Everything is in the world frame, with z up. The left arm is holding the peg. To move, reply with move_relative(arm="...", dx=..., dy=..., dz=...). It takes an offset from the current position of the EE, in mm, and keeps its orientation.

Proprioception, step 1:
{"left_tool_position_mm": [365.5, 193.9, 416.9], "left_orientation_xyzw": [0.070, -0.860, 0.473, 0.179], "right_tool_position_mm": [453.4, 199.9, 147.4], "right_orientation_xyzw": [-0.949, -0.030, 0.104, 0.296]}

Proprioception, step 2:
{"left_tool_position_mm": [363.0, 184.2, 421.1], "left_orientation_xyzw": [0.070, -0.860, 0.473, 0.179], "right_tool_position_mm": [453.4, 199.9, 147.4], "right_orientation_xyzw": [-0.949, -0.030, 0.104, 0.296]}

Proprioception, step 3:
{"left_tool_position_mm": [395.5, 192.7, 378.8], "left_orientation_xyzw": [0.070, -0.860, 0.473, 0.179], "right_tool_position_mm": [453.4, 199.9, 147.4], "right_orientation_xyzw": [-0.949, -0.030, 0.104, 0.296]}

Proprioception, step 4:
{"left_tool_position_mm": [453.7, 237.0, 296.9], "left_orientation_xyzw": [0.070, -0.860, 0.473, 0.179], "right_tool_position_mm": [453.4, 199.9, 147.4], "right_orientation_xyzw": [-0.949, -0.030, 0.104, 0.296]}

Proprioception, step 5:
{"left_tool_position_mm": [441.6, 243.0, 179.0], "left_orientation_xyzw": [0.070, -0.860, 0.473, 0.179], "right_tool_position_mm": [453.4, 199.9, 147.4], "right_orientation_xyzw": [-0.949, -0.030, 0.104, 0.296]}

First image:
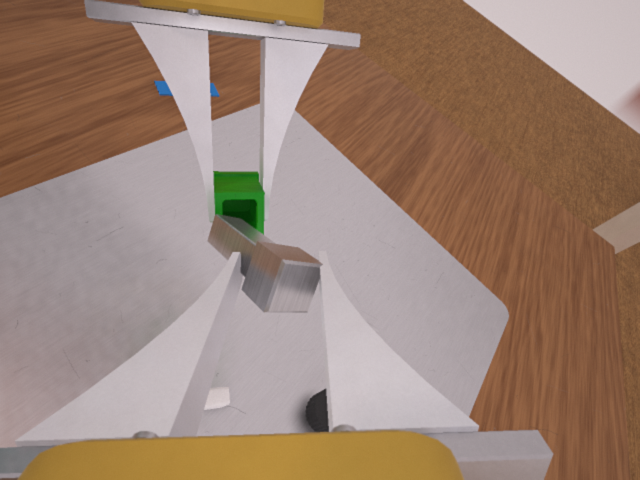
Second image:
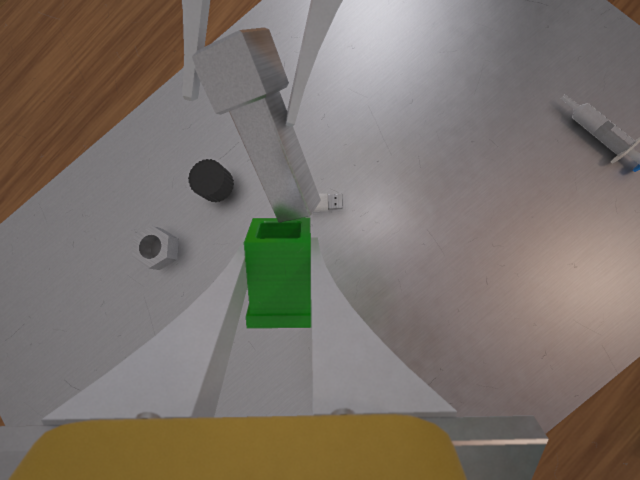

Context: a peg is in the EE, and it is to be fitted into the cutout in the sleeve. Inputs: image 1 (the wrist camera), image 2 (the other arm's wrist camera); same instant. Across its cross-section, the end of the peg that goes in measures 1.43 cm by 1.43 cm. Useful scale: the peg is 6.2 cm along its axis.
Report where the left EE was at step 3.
[395.5, 192.7, 378.8]
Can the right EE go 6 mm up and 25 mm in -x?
move_relative(arm="right", dx=-25.0, dy=0.0, dz=6.0)
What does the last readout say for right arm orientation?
[-0.949, -0.030, 0.104, 0.296]
